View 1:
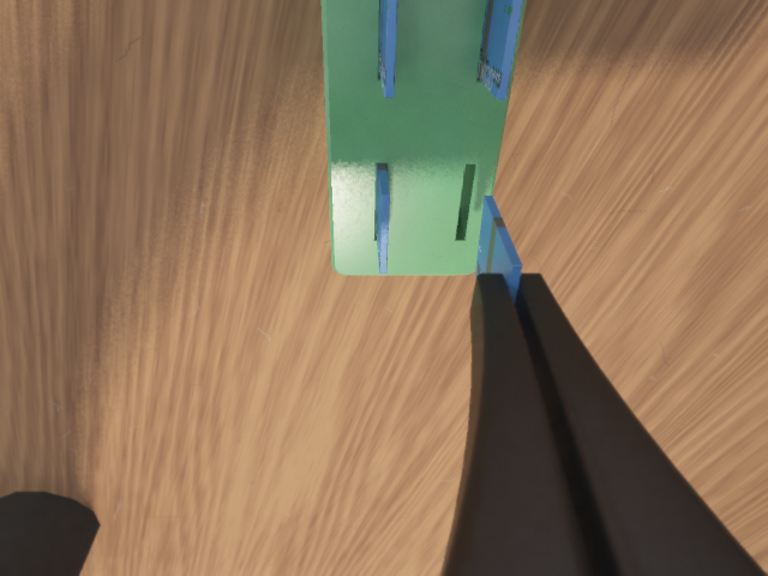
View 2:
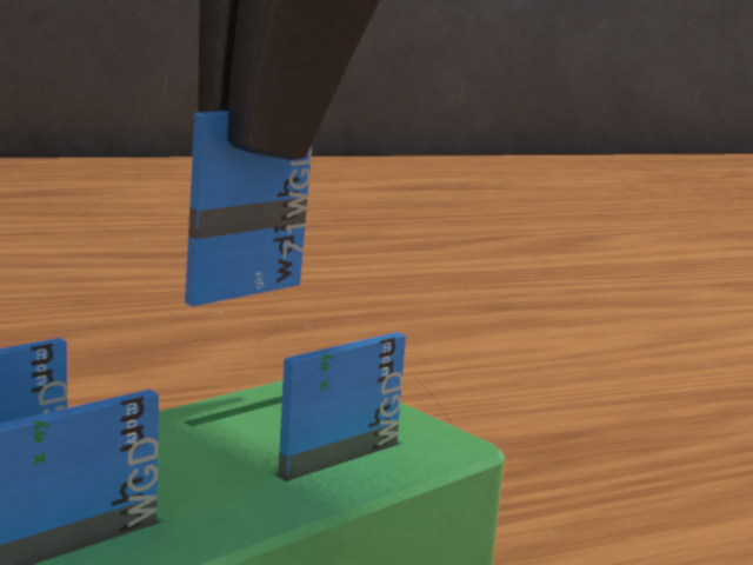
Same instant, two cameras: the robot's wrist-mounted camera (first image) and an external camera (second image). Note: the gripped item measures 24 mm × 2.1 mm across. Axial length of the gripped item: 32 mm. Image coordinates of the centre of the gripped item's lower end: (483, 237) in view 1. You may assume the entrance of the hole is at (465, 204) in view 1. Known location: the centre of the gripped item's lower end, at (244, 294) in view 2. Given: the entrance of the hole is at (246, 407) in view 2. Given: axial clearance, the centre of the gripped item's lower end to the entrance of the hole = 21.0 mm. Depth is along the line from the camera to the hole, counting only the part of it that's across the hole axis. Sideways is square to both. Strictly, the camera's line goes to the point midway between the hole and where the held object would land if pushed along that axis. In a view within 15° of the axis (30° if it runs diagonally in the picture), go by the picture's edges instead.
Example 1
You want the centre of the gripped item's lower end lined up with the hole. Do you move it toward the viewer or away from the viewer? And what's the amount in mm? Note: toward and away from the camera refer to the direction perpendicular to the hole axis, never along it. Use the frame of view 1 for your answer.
0.4 mm away
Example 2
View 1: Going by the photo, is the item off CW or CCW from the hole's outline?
It's off 2.6° CCW.
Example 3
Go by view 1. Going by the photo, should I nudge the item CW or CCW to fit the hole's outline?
Nudge it 2.6° CW.
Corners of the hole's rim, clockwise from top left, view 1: (465, 164), (476, 164), (465, 240), (455, 240)
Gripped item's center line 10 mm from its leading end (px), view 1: (490, 257)
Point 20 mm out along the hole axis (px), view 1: (479, 237)
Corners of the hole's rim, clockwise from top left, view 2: (182, 419), (294, 390), (304, 395), (192, 425)
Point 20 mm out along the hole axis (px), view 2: (250, 300)
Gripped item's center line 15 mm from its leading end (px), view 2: (250, 210)
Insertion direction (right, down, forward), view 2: [-0.07, 0.96, 0.27]
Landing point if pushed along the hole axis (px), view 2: (240, 407)
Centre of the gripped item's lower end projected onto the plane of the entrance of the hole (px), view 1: (467, 201)
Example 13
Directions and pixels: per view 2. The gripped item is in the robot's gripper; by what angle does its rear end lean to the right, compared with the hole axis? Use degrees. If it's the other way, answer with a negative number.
1.6
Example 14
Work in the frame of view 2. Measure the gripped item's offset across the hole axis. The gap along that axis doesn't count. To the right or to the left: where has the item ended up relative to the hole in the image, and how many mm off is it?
To the left, 1.0 mm
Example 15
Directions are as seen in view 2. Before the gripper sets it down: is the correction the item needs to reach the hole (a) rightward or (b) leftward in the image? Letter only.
a
